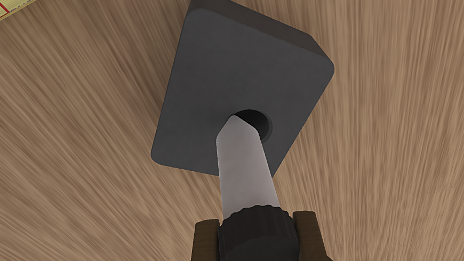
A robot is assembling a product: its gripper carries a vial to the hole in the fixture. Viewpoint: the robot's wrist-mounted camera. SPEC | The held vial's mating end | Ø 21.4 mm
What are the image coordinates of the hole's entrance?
(248,129)

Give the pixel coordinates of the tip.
(233,119)

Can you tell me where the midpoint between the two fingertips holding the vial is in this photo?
(256,222)

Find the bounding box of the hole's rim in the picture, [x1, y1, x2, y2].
[226, 111, 269, 146]

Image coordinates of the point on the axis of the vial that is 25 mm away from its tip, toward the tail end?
(239,148)

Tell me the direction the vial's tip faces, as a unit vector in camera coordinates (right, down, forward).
[-0.21, -0.59, 0.78]

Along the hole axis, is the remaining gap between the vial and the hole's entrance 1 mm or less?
Yes

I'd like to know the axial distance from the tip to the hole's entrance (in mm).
0

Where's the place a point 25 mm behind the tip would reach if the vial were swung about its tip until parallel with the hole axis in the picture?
(236,148)

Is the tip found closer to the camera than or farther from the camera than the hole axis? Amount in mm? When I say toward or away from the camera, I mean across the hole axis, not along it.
8 mm closer

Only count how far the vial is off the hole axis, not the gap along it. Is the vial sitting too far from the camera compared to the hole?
No

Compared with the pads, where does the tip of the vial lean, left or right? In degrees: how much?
6° left

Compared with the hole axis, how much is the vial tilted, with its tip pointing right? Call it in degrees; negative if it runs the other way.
-4

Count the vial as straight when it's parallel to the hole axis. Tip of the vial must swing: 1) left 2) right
2

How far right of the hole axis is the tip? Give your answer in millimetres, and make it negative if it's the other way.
-7

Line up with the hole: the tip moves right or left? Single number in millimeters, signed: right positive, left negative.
+7

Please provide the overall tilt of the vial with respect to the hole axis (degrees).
4
